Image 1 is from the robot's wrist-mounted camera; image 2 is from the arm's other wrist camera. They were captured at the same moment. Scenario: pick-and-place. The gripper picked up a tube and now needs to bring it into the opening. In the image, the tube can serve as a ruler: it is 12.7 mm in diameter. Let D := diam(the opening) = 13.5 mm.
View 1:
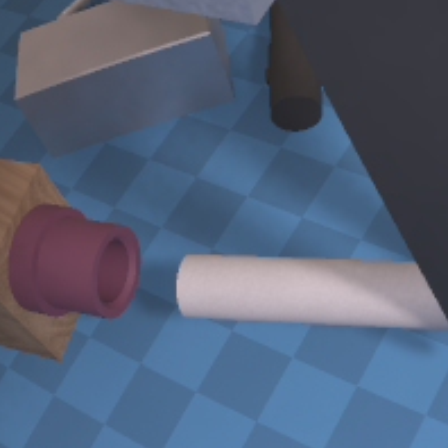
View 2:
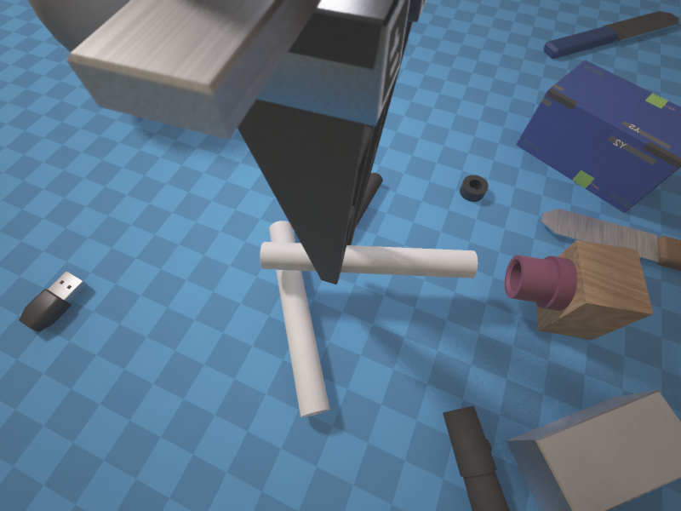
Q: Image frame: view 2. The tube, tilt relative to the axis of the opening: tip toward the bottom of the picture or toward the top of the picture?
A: Up
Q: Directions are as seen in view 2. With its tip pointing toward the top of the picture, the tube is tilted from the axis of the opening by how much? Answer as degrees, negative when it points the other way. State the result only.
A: 6.8
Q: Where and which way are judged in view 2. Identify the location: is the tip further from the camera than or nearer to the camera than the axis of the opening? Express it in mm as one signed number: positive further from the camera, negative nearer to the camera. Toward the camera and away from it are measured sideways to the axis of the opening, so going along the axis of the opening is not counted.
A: -1.7
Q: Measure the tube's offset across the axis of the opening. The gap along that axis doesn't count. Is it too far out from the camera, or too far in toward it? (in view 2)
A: Too far in toward the camera, 1.7 mm.
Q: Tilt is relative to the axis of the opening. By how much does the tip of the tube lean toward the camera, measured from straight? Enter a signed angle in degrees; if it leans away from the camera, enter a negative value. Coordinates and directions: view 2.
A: -4.0°
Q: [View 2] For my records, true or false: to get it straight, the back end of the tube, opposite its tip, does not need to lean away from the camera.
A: False
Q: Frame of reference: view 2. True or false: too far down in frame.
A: False
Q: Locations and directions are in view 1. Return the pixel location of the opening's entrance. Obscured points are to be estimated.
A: (117, 272)
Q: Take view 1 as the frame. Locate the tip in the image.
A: (189, 286)
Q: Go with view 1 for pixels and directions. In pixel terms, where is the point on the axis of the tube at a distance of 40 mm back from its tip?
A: (382, 293)
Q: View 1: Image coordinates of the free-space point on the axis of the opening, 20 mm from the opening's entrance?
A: (198, 287)
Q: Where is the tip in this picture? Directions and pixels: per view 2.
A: (472, 264)
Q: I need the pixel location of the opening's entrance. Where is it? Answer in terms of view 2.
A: (513, 276)
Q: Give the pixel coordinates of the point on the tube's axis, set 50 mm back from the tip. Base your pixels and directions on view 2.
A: (363, 259)
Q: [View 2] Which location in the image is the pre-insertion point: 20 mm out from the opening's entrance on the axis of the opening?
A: (469, 269)
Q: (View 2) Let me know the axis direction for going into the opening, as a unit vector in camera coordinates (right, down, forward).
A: [0.98, 0.16, -0.09]
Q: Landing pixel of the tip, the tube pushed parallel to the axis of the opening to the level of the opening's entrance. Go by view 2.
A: (515, 271)
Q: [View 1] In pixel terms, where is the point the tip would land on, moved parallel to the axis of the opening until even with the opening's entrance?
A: (110, 271)
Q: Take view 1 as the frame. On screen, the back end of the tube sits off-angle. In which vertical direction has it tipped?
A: Up
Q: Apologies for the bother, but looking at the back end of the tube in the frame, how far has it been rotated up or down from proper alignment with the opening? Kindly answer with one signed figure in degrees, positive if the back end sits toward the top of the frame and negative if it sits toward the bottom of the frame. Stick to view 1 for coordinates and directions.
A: +7.2°
